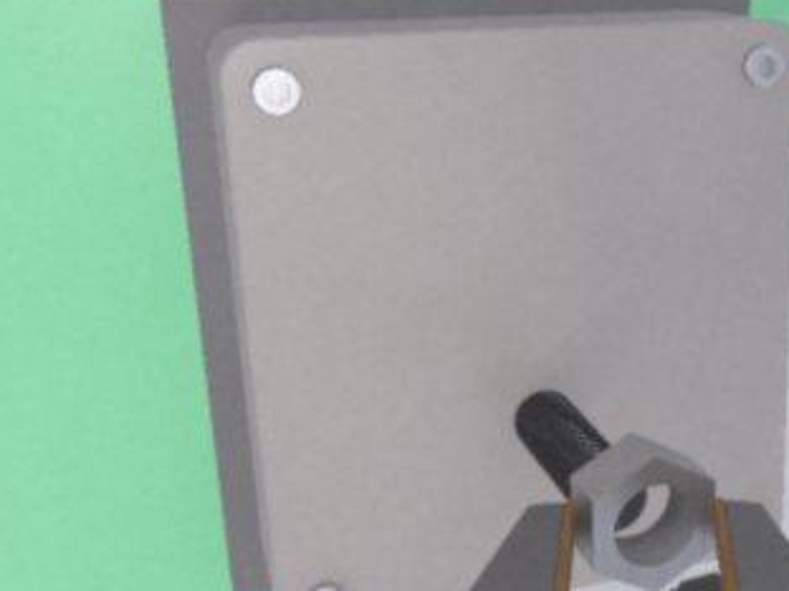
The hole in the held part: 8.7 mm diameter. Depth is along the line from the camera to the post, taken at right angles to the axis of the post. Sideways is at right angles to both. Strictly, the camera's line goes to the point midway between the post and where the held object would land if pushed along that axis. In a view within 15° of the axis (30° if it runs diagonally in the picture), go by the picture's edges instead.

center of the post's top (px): (614, 501)
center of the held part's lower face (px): (629, 497)
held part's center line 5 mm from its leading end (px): (648, 518)
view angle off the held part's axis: 33.2°
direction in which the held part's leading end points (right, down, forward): [-0.36, -0.29, 0.89]
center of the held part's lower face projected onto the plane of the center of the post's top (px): (615, 481)
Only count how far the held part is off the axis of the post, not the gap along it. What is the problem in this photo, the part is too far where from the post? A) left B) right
B
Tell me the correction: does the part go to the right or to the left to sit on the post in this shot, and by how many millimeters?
To the left, 1 millimeter
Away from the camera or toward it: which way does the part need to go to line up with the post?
away
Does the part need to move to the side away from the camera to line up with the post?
Yes
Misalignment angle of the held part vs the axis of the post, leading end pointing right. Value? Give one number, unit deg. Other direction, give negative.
0.0
